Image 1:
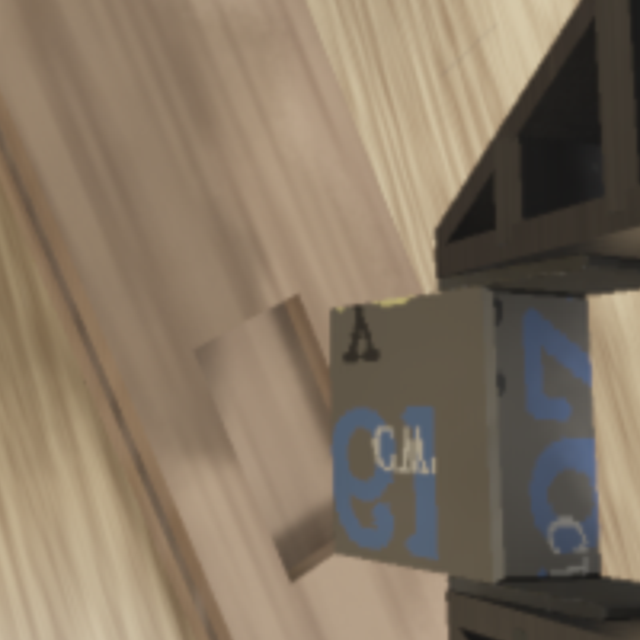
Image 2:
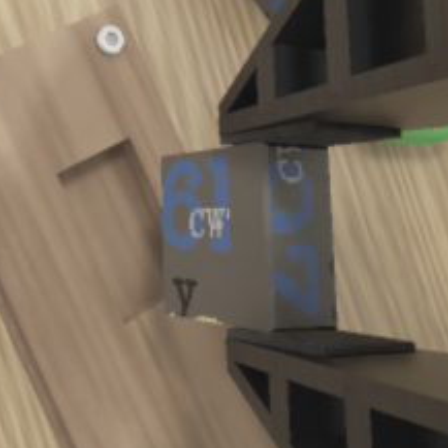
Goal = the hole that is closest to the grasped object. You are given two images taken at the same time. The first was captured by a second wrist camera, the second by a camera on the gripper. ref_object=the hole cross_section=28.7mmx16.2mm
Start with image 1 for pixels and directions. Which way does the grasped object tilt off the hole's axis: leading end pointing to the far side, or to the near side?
Far side
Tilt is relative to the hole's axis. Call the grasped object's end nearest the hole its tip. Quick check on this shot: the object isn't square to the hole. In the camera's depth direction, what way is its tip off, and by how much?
Away from the camera, 3°
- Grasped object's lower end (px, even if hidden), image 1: (375, 430)
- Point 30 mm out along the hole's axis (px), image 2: (246, 228)
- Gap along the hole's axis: 15.1 mm
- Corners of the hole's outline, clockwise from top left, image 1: (192, 349), (298, 292), (390, 516), (290, 584)
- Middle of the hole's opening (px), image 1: (294, 435)
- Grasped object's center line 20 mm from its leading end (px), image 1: (533, 432)
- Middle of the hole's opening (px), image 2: (127, 228)
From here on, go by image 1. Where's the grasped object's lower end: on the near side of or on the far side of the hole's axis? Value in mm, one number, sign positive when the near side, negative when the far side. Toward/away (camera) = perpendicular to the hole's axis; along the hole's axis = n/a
2.0
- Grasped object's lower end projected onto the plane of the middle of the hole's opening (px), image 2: (137, 233)
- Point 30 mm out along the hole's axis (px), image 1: (511, 442)
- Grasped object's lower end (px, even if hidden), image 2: (190, 234)
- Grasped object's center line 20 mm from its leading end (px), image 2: (294, 236)
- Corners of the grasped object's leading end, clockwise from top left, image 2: (161, 160), (214, 163), (219, 307), (165, 309)
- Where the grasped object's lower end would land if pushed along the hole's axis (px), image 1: (280, 428)
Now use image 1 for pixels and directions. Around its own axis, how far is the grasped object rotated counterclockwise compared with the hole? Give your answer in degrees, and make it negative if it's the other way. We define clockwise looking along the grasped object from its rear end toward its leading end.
-27
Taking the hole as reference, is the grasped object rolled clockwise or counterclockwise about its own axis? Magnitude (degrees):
Clockwise, 27°
